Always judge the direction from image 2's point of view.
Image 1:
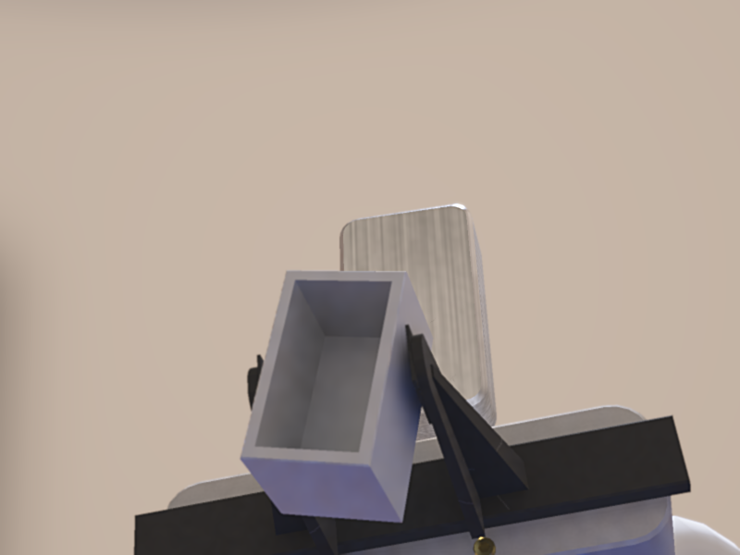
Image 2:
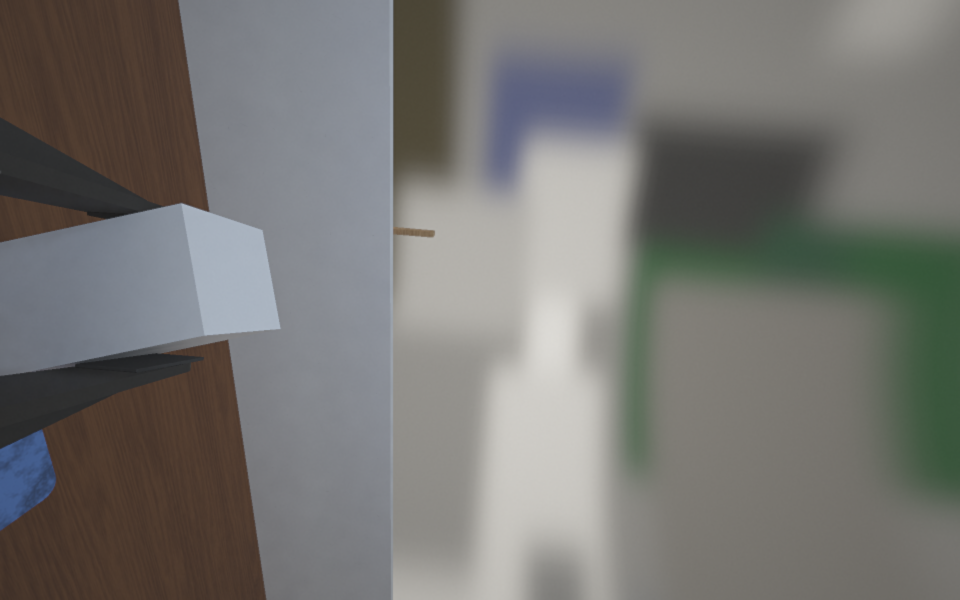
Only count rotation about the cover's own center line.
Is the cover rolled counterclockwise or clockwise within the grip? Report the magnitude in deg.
counterclockwise, 16 deg
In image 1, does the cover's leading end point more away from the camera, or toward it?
toward
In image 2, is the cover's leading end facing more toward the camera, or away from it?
away
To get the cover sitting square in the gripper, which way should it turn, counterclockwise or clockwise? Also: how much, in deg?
clockwise, 16 deg
